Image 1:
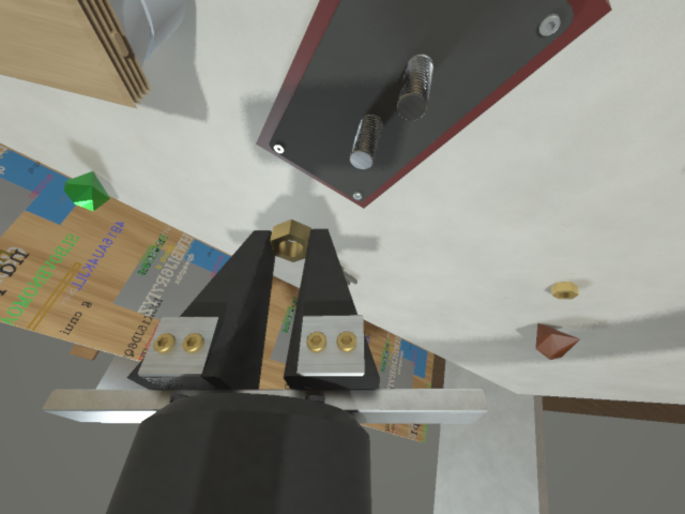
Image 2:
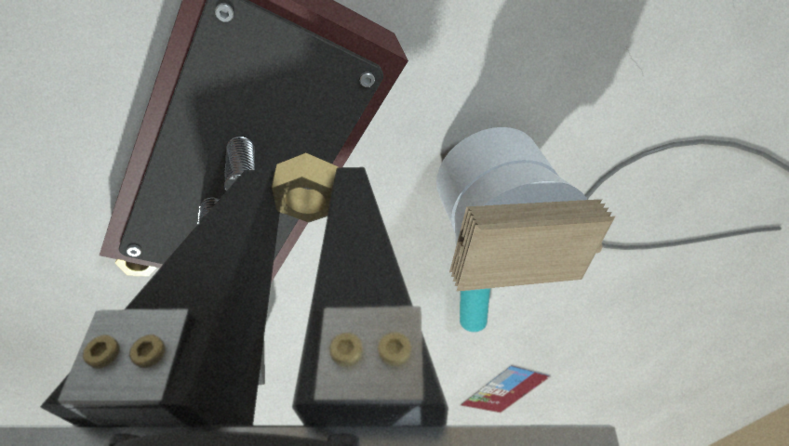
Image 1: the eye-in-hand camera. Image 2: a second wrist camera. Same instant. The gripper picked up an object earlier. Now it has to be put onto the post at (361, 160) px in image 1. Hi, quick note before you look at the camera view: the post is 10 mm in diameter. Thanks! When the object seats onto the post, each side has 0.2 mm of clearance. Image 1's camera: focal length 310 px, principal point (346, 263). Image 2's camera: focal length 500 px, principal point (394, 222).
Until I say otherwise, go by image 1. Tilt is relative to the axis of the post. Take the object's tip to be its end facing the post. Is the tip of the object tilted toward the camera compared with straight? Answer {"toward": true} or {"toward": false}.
{"toward": false}
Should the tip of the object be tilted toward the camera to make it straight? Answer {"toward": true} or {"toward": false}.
{"toward": true}
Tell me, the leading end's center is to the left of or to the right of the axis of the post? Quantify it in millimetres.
left, 16.7 mm
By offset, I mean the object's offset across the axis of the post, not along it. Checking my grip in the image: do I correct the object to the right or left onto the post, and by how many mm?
Right, 16.7 mm
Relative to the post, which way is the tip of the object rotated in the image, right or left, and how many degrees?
Left, 9 degrees
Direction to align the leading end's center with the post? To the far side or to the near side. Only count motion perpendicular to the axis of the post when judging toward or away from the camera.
near side
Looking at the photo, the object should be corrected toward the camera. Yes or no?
Yes
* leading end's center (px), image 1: (293, 233)
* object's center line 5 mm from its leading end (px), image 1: (292, 242)
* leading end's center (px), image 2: (309, 176)
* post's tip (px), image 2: (239, 186)
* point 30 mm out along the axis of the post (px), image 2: (237, 250)
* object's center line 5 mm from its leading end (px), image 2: (307, 190)
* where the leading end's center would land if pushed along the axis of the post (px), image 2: (302, 123)
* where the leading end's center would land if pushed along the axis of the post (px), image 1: (311, 187)
